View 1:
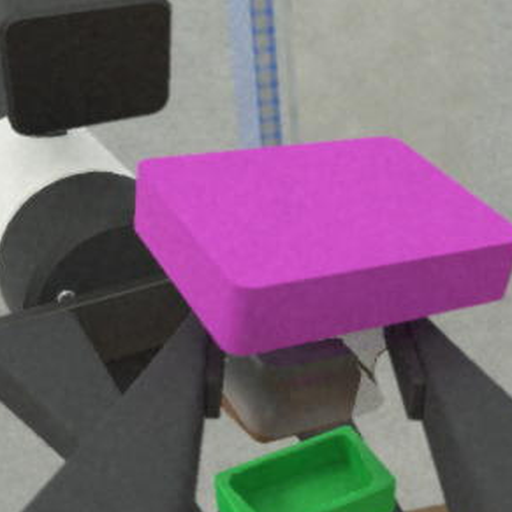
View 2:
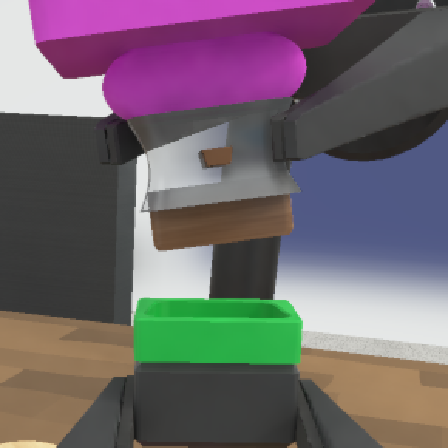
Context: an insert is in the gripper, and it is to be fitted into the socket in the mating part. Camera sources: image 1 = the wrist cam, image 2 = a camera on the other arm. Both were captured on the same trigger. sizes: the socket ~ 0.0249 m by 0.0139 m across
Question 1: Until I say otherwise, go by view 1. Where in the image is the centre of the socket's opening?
[304, 477]
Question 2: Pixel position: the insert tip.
[290, 411]
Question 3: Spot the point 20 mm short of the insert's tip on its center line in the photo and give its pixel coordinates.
[307, 319]
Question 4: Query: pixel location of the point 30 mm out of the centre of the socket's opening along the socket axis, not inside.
[302, 343]
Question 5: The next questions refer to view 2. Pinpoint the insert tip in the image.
[222, 241]
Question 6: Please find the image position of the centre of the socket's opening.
[216, 308]
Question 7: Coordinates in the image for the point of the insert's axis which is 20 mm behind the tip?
[208, 118]
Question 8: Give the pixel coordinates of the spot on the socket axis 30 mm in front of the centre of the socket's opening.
[221, 133]
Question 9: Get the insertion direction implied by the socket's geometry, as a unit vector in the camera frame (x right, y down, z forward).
[-0.02, 0.96, 0.28]
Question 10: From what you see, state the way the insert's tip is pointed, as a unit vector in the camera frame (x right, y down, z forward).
[0.13, 0.97, 0.21]
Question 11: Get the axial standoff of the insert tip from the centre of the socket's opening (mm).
12.5
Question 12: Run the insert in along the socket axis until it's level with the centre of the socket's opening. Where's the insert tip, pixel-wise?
[219, 313]
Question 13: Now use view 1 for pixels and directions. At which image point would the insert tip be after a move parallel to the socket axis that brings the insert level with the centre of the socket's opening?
[292, 463]
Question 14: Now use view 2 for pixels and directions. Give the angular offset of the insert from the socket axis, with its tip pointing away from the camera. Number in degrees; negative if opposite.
-4
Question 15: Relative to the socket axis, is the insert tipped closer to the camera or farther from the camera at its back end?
farther
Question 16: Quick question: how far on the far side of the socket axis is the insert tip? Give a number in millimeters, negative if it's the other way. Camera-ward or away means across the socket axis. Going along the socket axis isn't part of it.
-4.1
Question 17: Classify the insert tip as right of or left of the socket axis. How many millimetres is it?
0.7 mm right
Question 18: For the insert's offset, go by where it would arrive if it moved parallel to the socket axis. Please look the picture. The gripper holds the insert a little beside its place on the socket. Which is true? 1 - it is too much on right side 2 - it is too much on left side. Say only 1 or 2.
1
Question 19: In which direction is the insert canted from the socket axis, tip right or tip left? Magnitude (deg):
8° right
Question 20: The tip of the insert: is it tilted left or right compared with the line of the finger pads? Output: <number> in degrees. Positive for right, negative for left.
+6
